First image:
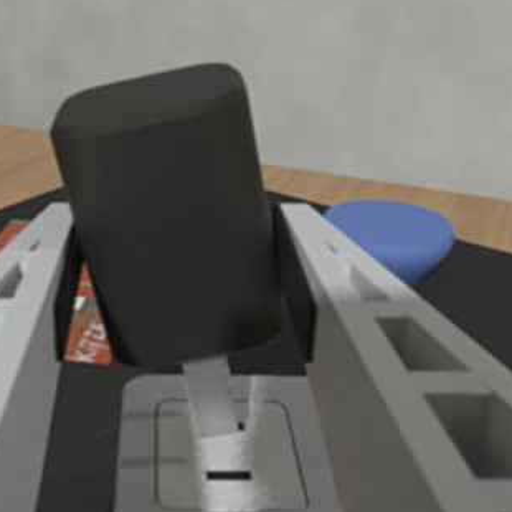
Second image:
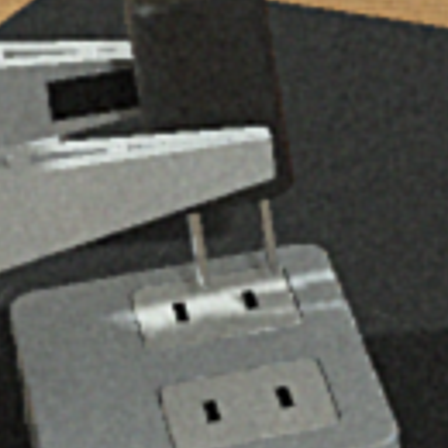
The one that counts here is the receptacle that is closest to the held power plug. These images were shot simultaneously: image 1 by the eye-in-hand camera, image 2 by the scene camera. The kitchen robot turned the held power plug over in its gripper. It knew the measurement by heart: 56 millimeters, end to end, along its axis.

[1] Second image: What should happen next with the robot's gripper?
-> Swing the held power plug's tail end 3° right and 12° toward the camera, pivoting on its lower end. Shift the held power plug 4.8 mm left and 1.8 mm toward the camera. Then guide it straight in.
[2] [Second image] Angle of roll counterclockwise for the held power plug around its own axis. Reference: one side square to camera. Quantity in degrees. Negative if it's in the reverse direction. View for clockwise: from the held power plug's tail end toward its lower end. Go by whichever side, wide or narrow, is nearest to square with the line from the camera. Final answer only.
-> 5
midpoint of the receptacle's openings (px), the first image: [225, 450]
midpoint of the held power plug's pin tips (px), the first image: [217, 410]
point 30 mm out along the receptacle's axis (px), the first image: [233, 287]
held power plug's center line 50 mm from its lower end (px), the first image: [154, 132]
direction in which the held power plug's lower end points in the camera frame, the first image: [0.22, 0.89, 0.40]
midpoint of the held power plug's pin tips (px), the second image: [239, 277]
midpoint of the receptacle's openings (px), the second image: [215, 306]
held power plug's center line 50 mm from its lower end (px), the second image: [196, 16]
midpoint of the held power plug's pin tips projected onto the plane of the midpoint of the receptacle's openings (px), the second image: [241, 297]
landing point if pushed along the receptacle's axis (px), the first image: [216, 431]
